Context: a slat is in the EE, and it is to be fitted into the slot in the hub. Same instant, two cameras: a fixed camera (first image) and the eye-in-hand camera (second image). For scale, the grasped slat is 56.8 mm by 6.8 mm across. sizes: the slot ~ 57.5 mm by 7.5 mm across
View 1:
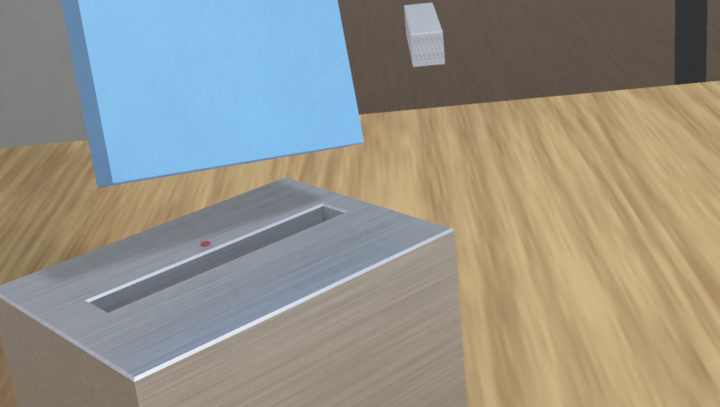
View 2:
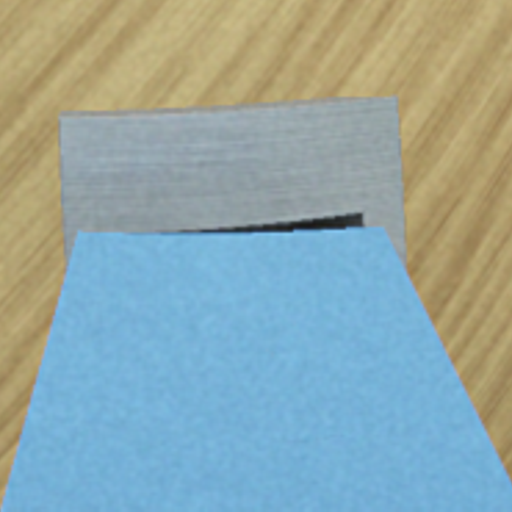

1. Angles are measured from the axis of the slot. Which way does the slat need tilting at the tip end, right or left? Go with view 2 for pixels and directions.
Left
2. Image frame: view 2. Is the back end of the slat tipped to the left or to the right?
left
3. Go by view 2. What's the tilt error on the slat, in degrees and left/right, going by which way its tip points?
8° right
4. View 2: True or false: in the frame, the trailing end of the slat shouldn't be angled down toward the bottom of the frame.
True
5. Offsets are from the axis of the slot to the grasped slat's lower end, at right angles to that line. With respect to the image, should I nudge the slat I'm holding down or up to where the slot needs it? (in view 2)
down
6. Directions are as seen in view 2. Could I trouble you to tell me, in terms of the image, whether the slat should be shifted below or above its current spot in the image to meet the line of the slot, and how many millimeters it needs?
Below, 3.0 mm
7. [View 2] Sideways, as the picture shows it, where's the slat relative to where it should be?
Too far left
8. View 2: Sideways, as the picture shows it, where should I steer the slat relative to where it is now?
Further right
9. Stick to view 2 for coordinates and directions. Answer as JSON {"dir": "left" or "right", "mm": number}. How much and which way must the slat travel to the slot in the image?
{"dir": "right", "mm": 4.4}
